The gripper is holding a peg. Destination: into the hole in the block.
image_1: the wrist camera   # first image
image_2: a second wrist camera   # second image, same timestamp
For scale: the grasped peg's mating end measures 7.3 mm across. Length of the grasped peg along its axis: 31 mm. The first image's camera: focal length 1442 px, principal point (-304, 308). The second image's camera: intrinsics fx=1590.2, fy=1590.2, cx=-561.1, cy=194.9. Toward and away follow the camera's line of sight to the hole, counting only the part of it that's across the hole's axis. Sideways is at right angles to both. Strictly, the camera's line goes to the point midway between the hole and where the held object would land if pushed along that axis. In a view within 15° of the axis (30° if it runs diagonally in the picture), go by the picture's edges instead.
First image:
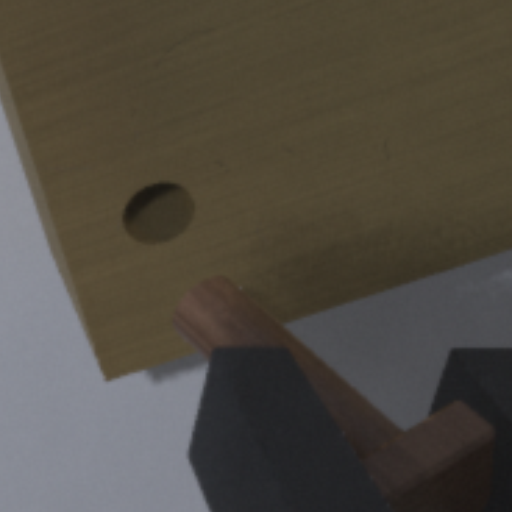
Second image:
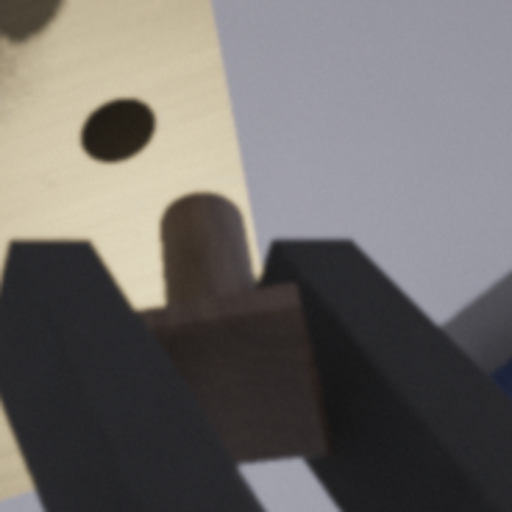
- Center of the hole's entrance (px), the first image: (158, 213)
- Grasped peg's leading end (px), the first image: (204, 306)
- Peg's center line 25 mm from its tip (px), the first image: (385, 472)
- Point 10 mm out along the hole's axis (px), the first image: (185, 260)
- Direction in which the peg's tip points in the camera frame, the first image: [-0.37, -0.58, 0.73]
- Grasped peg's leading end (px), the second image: (201, 226)
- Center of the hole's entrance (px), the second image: (117, 130)
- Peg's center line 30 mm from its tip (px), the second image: (223, 393)
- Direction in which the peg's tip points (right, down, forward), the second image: [0.35, -0.40, 0.84]
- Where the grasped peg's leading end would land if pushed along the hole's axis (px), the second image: (124, 130)
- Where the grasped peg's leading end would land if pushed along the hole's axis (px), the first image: (152, 214)

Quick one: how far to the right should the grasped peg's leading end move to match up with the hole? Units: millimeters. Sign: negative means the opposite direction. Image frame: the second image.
-0.5

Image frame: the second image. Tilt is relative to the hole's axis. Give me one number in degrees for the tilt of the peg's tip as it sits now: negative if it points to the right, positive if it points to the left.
-12.0°

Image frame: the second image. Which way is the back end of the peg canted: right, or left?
It's canted left.

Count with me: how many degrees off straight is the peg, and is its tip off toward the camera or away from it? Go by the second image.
18.3 degrees, away from the camera.

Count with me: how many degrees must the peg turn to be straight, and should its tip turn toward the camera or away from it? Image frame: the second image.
18.3 degrees, toward the camera.
